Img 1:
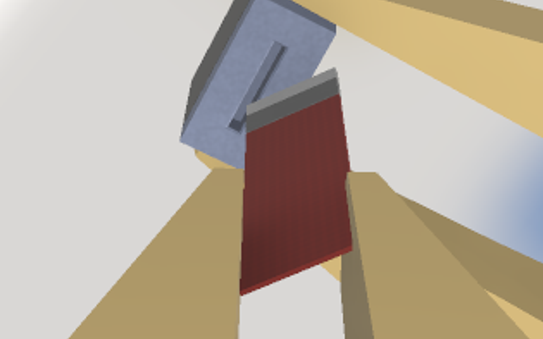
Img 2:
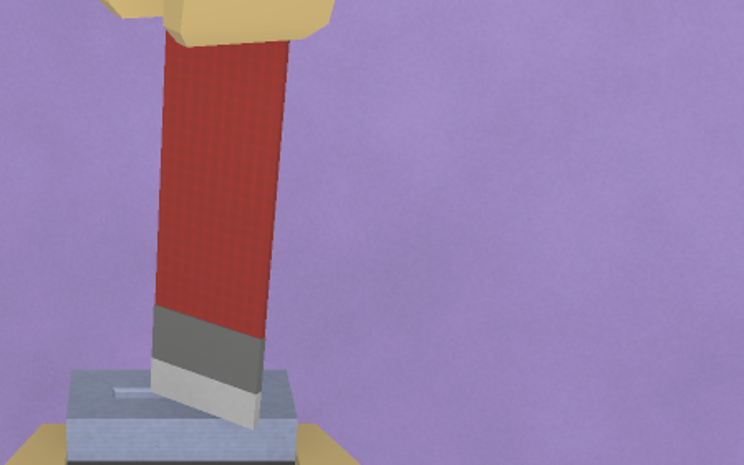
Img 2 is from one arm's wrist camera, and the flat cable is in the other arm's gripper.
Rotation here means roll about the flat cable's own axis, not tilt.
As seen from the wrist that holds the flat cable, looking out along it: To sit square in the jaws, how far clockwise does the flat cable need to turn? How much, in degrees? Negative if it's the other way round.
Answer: 27
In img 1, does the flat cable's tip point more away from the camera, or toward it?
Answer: away
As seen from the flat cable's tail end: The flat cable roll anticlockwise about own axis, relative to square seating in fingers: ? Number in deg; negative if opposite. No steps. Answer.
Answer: 27
